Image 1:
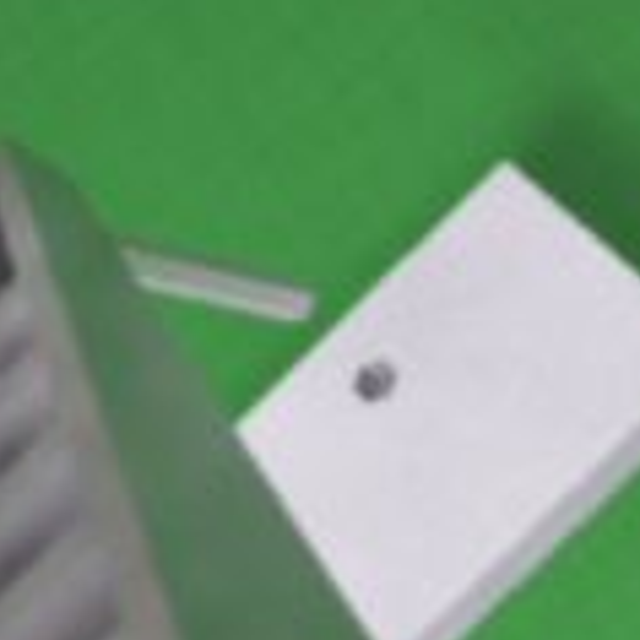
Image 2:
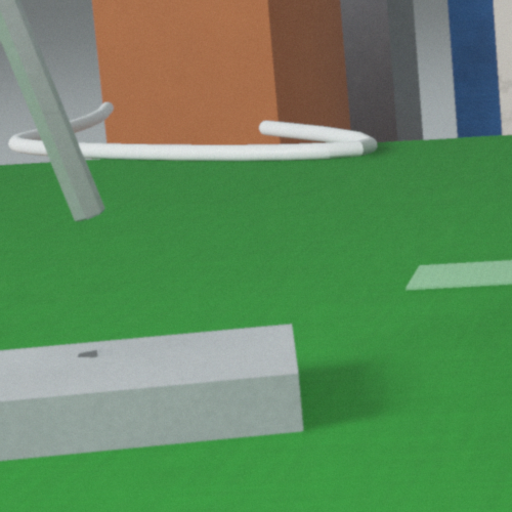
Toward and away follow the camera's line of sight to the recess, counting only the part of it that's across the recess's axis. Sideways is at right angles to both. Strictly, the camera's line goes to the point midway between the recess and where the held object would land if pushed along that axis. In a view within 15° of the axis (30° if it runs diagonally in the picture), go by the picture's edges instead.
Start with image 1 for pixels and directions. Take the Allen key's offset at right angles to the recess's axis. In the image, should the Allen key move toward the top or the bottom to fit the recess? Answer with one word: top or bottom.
bottom
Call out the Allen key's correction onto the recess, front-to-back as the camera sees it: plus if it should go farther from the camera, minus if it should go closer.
-2 mm
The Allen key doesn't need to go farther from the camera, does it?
No, it doesn't.
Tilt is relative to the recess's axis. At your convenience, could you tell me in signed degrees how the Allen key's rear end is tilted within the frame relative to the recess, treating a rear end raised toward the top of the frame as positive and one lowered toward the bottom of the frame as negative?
-16°
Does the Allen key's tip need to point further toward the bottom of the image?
Yes
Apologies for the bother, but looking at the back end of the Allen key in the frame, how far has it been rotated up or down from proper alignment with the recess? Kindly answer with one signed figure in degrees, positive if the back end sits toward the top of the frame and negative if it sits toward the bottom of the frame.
-16°
